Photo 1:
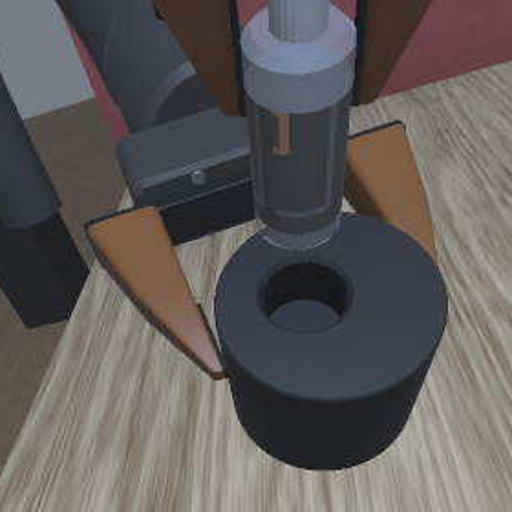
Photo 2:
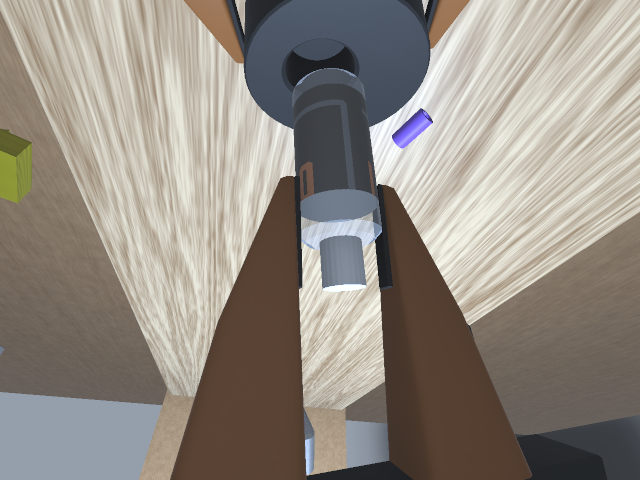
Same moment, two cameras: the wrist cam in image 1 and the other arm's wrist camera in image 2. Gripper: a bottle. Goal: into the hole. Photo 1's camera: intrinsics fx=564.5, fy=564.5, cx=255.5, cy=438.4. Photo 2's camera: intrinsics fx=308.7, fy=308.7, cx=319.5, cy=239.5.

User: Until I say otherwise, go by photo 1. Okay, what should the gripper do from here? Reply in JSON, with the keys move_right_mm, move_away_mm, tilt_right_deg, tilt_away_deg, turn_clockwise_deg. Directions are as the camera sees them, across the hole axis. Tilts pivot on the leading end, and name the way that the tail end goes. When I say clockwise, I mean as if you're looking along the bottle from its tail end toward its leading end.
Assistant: {"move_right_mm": 2.0, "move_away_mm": -9.5, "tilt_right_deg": 0, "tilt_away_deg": -1, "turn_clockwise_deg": 0}
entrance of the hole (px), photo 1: (304, 293)
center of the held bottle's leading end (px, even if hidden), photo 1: (297, 223)
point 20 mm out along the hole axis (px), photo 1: (305, 242)
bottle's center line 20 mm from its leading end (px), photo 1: (298, 156)
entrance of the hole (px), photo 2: (320, 73)
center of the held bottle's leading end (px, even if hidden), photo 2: (327, 92)
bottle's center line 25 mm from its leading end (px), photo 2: (333, 164)
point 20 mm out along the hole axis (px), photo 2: (323, 122)
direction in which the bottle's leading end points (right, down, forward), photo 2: [-0.06, -0.95, 0.30]
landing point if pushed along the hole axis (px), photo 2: (324, 49)
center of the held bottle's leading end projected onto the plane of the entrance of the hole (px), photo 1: (298, 266)
